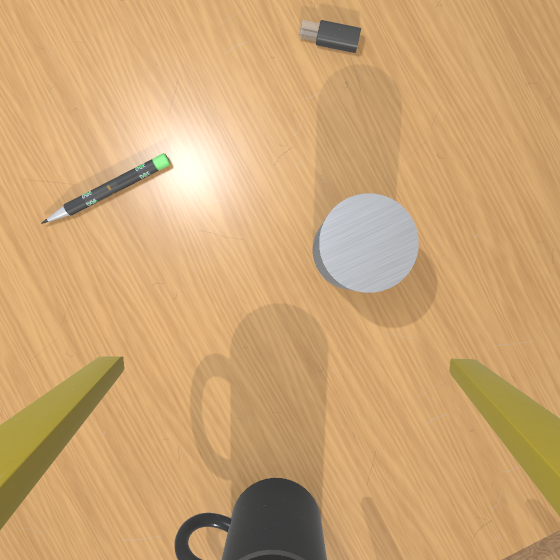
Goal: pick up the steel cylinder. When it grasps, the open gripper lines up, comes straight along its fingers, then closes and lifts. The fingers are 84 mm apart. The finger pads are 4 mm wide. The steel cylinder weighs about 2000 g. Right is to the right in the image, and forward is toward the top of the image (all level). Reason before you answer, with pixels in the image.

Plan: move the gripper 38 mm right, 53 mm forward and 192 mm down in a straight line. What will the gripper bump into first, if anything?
Path of the gripper's tip: (285, 363) to (337, 235)
Height above the table: 245 mm to 53 mm
After 186 mm, a finger hits the steel cylinder at (397, 242).
Answer: The steel cylinder
